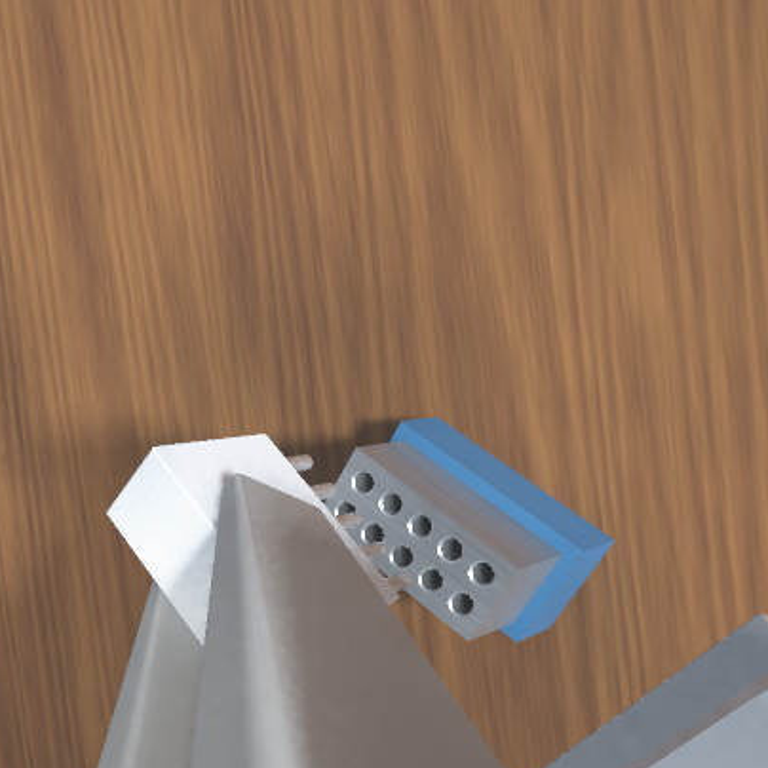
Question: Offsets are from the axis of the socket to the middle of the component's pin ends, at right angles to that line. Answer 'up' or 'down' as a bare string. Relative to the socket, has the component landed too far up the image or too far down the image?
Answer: up

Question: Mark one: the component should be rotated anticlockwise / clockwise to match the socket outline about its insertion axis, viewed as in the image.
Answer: anticlockwise

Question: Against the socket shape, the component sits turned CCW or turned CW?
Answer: CW

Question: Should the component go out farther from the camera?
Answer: No

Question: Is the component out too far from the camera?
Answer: Yes

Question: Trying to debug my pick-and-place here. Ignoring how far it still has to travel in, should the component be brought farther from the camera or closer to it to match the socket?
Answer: Closer
